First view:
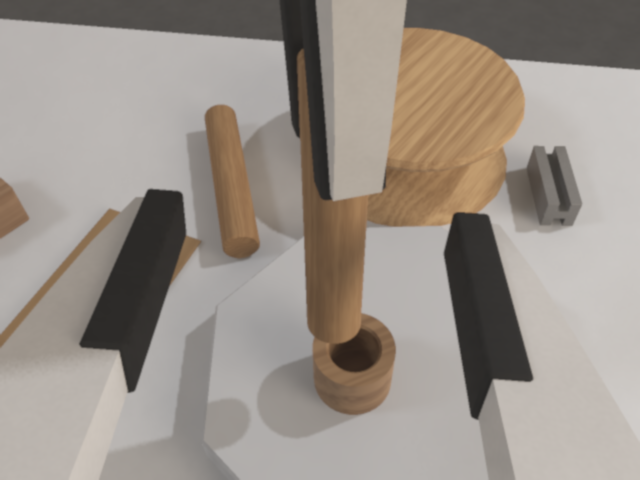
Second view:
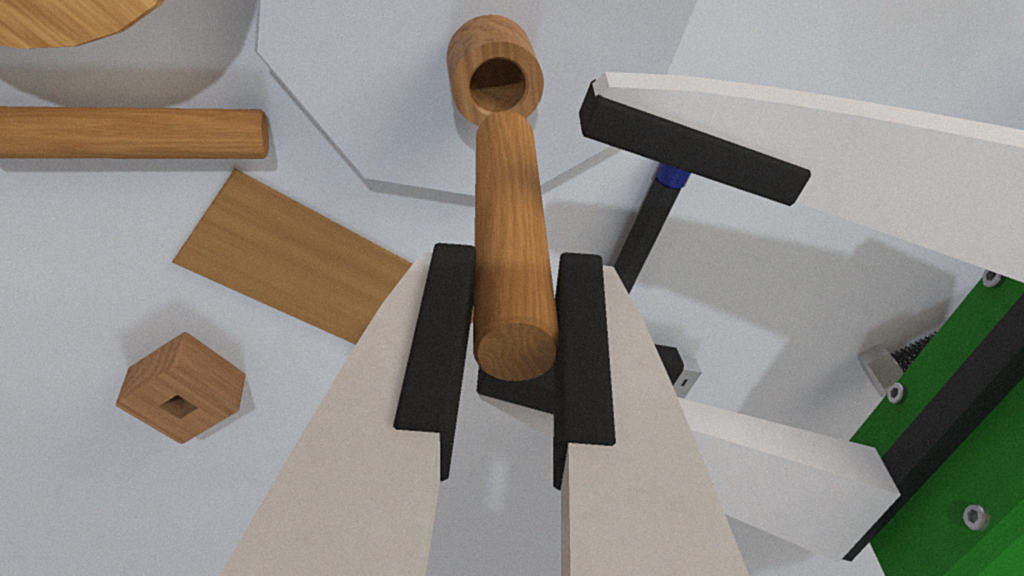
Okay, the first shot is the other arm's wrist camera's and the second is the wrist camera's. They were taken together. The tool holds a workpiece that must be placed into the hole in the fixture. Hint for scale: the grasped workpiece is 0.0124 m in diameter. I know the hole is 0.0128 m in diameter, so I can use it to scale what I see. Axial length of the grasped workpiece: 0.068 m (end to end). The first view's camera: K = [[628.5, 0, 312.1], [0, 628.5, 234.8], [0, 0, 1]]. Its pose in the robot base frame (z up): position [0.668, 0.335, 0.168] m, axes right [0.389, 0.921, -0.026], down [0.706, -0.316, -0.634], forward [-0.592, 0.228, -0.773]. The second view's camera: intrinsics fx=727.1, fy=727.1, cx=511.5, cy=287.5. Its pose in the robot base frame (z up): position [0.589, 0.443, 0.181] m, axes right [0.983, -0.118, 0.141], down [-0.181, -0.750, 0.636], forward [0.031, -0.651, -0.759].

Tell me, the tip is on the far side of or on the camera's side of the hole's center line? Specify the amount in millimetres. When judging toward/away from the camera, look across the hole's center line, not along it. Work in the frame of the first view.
camera's side, 1 mm

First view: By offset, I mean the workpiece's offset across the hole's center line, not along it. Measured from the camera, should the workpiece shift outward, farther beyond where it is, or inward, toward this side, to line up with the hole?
Outward

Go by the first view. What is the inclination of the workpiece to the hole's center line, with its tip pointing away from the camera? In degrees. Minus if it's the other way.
-7
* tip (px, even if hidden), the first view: [333, 323]
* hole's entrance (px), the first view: [354, 347]
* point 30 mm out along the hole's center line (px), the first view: [357, 277]
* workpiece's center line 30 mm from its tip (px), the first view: [334, 229]
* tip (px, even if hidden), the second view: [504, 137]
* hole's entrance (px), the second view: [498, 87]
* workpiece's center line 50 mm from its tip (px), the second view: [512, 276]
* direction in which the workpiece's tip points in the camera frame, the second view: [-0.03, -0.61, 0.79]
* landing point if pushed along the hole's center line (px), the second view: [497, 108]
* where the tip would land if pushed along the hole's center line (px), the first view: [333, 352]
